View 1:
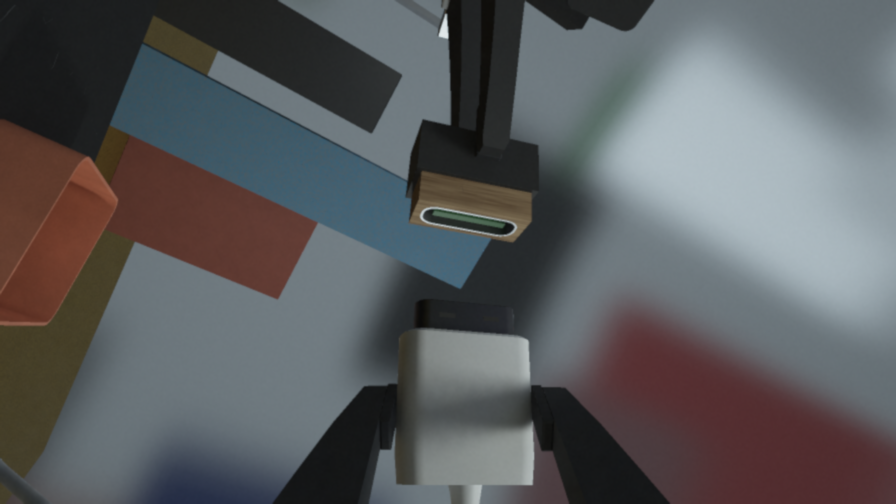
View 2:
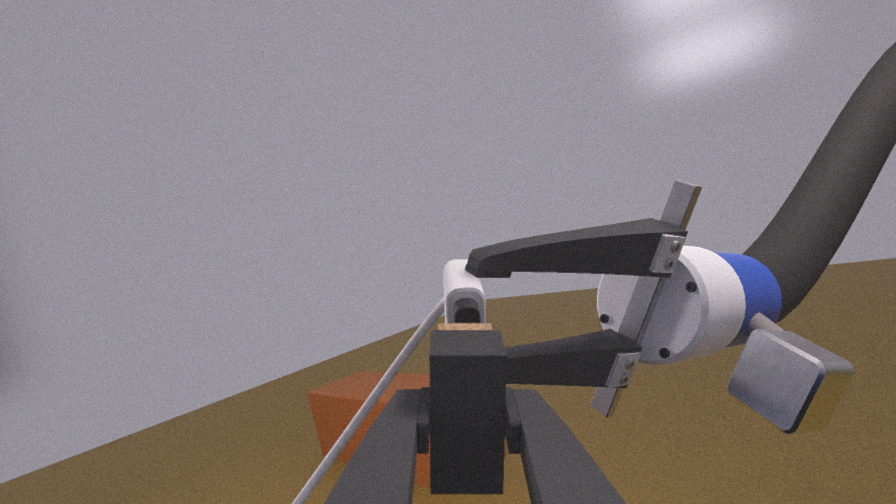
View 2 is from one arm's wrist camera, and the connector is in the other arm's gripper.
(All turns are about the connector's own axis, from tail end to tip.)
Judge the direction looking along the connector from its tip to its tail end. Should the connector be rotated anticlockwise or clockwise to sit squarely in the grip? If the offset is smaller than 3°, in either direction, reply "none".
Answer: Clockwise
